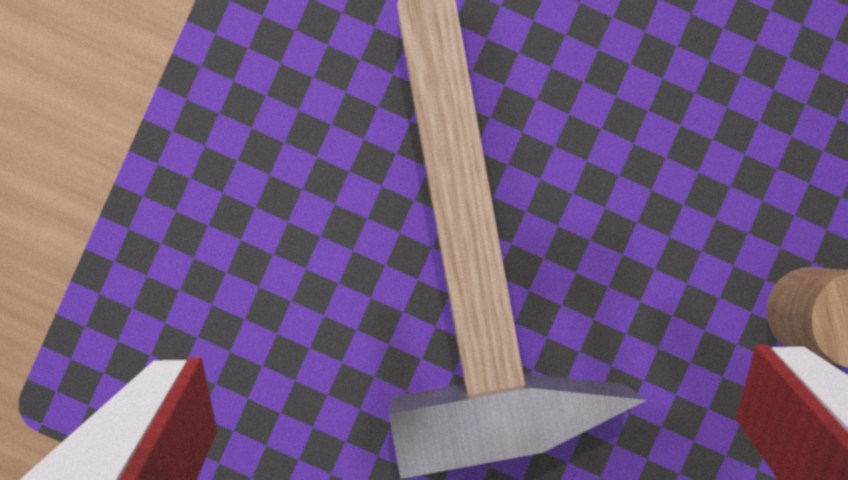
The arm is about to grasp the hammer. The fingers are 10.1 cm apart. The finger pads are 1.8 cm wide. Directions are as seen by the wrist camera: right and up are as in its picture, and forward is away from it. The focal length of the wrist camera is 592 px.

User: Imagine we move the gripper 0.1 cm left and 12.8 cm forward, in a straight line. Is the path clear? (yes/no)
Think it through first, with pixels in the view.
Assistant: Path of the gripper's tip: [478, 388] to [447, 307]
Height above the table: 13.7 cm to 0.9 cm
Nothing is in the way.
Answer: yes

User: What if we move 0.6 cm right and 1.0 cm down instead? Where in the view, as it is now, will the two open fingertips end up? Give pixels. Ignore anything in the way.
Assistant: [242, 447] and [774, 435]

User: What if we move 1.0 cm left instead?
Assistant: [157, 394] and [690, 382]
